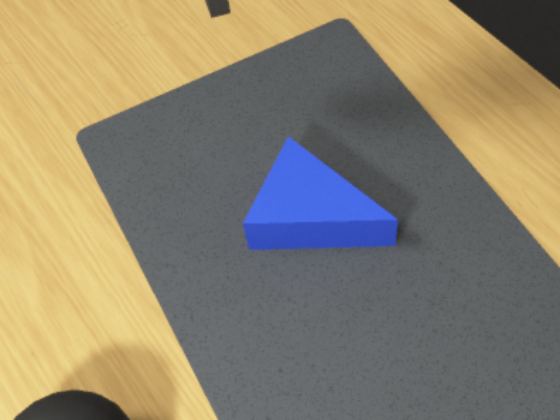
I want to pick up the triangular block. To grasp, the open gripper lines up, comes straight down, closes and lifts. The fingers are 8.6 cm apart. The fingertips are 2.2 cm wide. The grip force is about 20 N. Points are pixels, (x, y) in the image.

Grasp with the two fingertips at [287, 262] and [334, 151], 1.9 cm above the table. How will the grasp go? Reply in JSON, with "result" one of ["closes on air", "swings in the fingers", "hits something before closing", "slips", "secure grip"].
{"result": "secure grip"}
